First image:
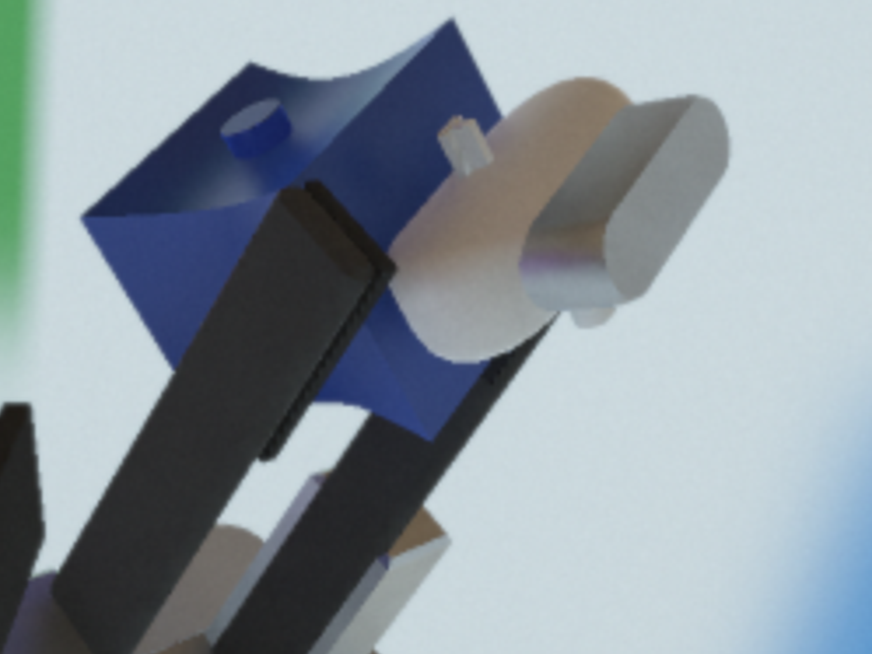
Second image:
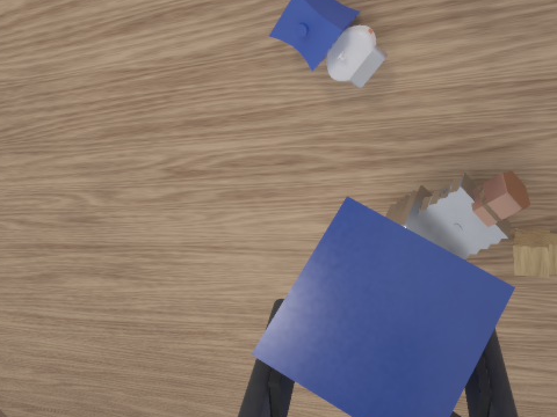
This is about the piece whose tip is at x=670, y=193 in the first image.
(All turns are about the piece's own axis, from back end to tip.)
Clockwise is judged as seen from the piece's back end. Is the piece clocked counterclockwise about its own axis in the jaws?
no
